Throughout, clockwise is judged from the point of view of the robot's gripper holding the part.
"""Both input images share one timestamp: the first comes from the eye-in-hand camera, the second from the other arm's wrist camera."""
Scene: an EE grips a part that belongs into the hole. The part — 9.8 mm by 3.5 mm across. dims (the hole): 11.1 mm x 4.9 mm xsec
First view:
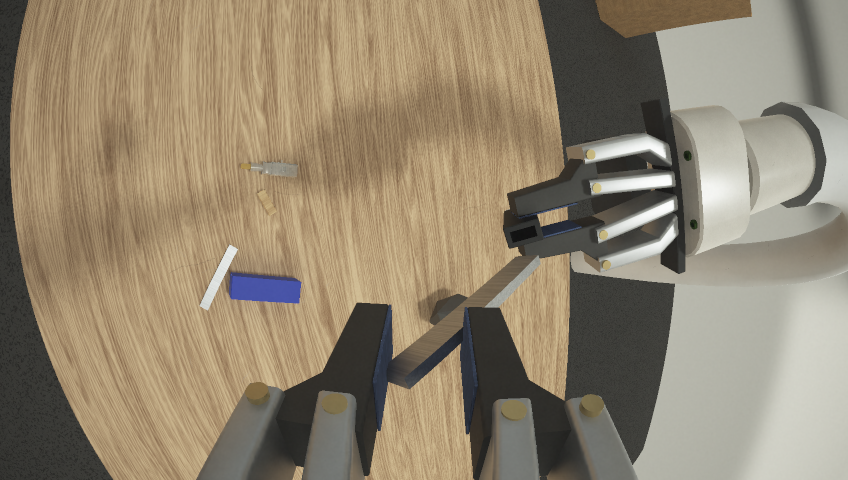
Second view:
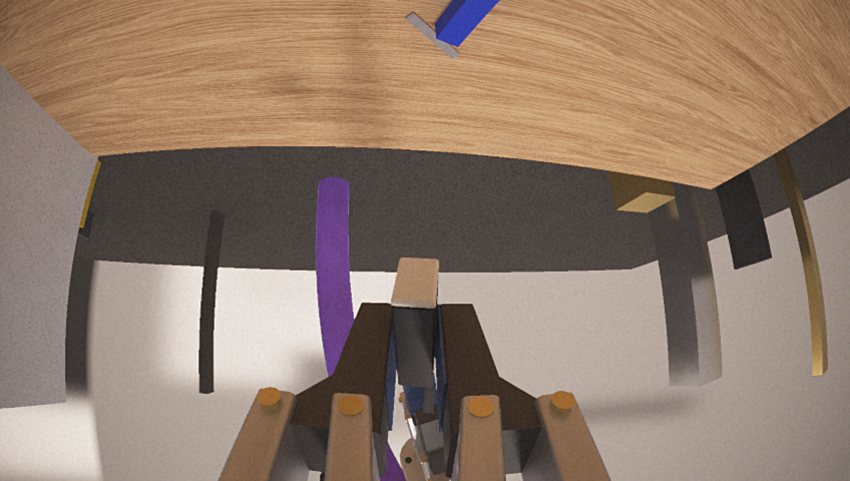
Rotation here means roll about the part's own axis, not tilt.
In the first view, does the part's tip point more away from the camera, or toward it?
away
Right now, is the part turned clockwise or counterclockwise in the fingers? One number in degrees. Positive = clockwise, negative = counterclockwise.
-27
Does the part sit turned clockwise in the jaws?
no
